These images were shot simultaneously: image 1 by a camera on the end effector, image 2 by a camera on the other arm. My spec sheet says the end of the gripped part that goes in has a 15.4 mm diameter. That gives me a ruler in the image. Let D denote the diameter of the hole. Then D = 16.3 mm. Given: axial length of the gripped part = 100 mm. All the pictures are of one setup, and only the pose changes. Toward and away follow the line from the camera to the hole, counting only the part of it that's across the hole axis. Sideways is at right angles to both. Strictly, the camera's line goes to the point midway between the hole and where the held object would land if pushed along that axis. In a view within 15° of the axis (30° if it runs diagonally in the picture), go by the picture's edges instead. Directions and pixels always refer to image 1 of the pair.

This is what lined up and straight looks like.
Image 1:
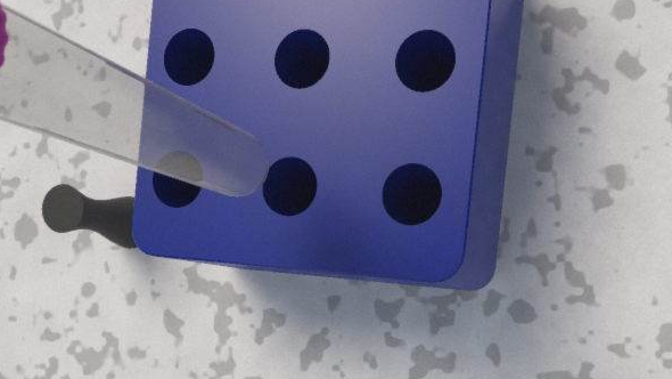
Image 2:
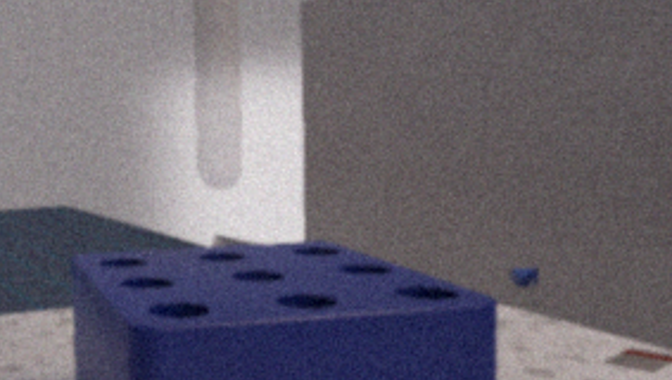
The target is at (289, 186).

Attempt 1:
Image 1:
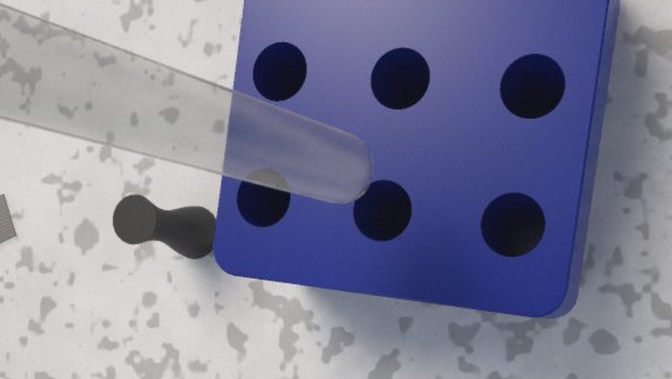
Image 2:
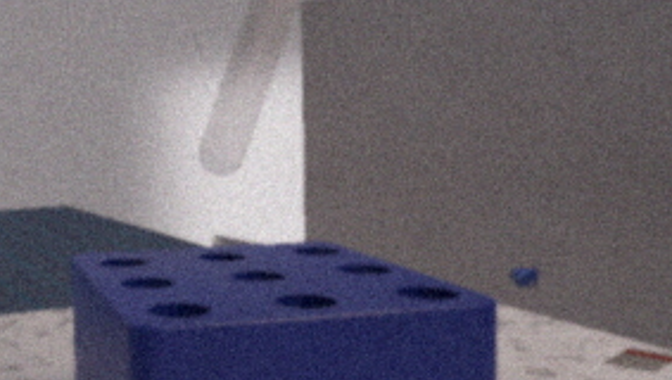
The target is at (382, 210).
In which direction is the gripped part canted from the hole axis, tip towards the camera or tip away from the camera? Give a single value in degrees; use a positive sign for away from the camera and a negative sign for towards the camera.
-19
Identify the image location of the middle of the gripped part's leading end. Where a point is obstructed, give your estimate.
(361, 174)
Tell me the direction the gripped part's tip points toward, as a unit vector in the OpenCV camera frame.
[0.59, 0.04, 0.80]

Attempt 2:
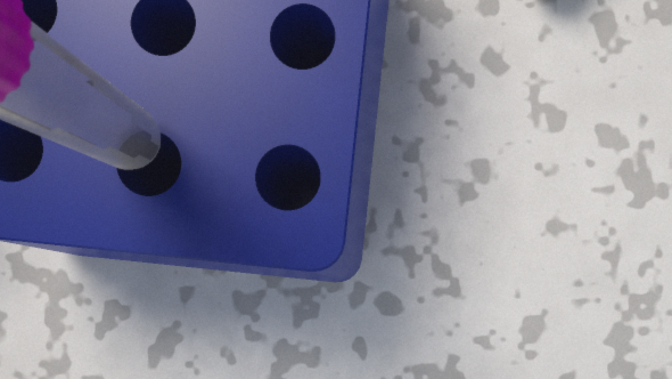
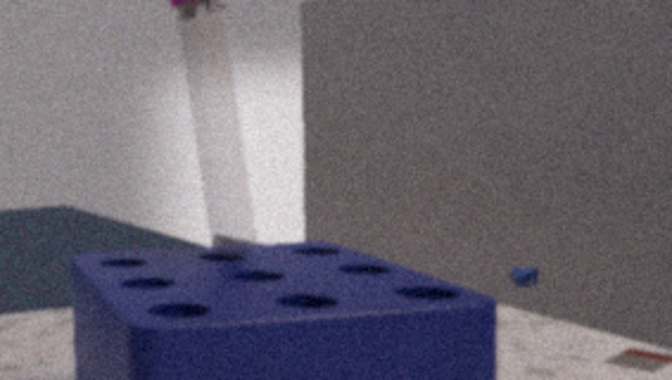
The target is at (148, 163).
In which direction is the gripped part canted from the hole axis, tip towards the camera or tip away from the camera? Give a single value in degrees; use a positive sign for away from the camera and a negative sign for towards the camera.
7
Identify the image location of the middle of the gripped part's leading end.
(135, 141)
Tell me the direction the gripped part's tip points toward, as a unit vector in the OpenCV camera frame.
[-0.08, -0.08, 0.99]

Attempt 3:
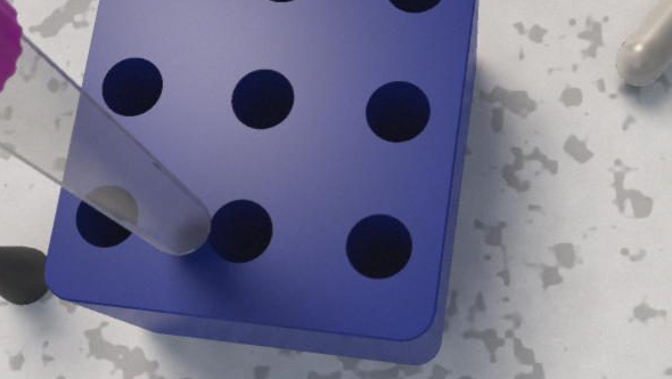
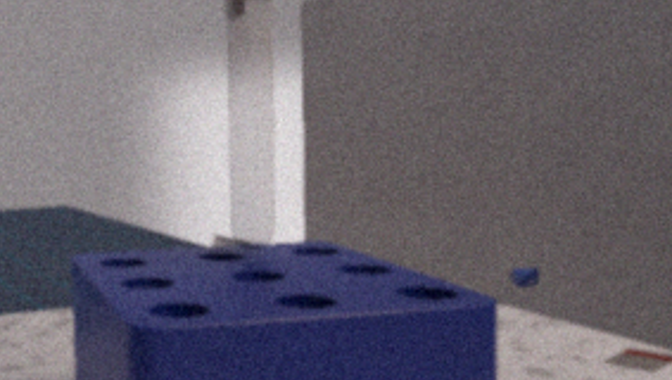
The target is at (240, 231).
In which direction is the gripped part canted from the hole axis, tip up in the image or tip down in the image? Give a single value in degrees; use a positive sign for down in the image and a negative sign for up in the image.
0
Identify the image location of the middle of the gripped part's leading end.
(188, 231)
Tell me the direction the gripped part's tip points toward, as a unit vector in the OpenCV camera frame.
[0.08, 0.16, 0.98]

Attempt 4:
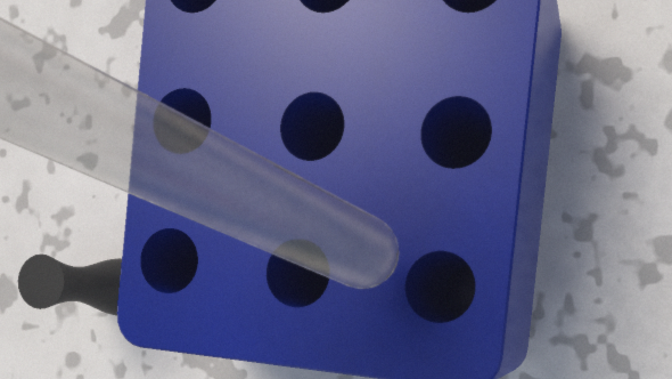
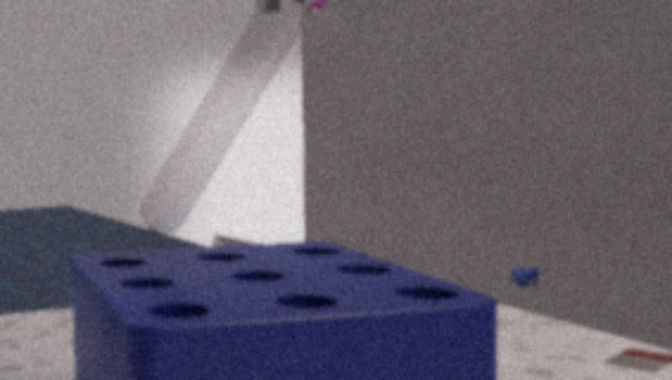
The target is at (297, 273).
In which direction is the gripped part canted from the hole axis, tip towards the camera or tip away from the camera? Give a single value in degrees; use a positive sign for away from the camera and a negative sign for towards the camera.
-31
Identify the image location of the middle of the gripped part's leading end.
(386, 263)
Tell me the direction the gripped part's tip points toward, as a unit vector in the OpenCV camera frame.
[0.66, 0.27, 0.70]

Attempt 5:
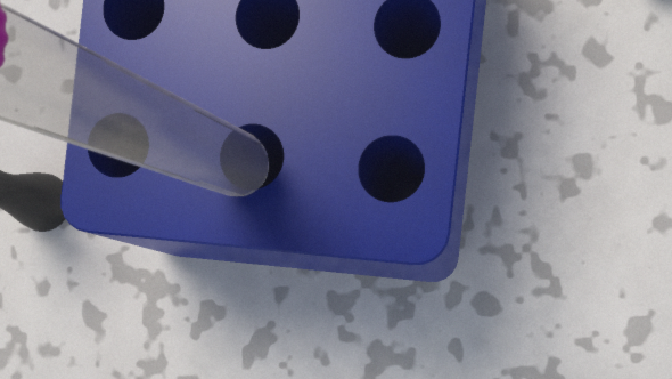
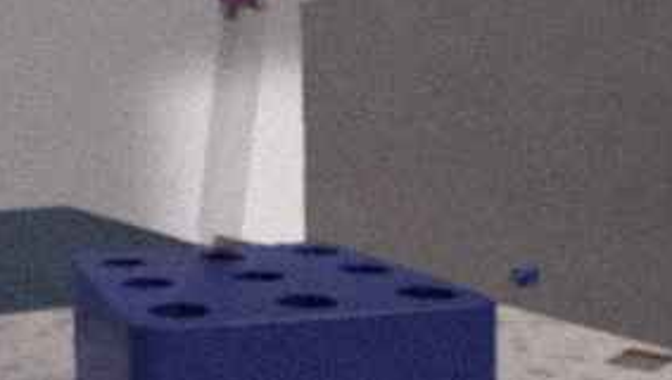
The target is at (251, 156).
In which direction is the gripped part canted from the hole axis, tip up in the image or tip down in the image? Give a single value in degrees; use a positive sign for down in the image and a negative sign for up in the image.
-1
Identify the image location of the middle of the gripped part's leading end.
(250, 169)
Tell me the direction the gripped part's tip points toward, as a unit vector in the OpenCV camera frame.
[0.26, 0.00, 0.97]
